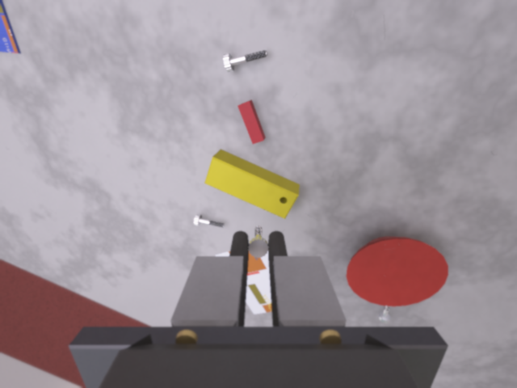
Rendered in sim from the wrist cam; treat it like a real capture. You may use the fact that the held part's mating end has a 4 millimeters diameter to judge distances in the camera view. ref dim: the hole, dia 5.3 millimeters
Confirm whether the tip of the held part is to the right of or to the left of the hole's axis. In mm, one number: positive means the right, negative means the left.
-10.8
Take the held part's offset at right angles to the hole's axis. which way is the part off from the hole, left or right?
left
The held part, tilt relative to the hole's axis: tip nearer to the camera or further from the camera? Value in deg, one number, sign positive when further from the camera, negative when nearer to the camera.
16
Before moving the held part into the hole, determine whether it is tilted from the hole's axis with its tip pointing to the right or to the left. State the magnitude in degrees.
Left, 7°
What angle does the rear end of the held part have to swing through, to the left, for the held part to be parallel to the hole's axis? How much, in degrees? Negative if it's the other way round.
7
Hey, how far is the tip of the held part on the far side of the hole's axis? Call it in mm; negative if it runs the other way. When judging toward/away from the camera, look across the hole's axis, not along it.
2.8
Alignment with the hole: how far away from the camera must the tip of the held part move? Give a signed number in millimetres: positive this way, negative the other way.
-2.8
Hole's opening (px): (283,200)
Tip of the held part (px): (258,228)
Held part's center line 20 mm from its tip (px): (258,244)
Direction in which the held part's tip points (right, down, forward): [0.00, -0.24, 0.97]
